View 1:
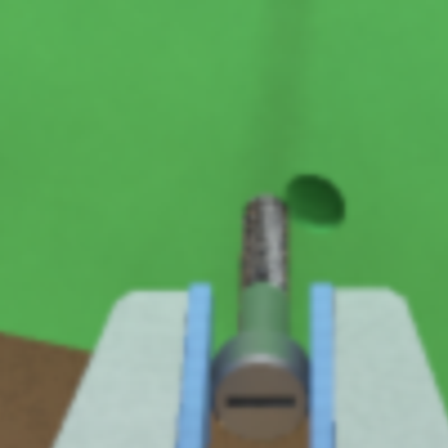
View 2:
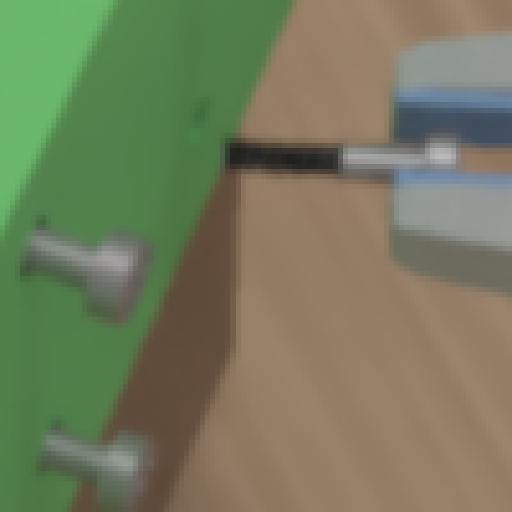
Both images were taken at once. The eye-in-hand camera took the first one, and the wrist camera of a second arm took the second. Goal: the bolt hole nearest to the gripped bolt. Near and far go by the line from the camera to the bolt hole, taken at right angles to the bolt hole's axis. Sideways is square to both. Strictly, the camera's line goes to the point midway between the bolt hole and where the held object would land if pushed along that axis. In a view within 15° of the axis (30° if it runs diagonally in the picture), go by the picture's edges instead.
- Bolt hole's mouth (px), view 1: [314, 203]
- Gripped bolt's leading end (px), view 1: [266, 213]
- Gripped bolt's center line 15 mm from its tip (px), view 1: [261, 374]
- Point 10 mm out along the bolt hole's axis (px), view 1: [262, 297]
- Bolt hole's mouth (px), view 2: [197, 123]
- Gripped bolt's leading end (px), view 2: [222, 155]
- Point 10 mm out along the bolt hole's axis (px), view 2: [324, 166]
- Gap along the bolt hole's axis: 2.8 mm
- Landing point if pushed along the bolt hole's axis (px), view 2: [186, 143]
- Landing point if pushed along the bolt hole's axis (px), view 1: [281, 188]
